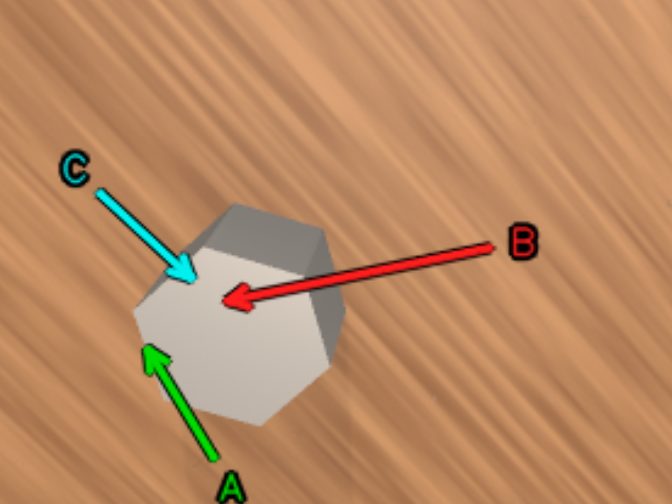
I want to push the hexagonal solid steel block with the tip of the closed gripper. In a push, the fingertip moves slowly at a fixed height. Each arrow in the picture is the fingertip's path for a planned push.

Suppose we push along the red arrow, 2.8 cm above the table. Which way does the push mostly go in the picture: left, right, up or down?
left

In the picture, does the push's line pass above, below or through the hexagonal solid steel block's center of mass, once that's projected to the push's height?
Above it

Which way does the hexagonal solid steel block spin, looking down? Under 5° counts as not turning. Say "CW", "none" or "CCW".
CCW
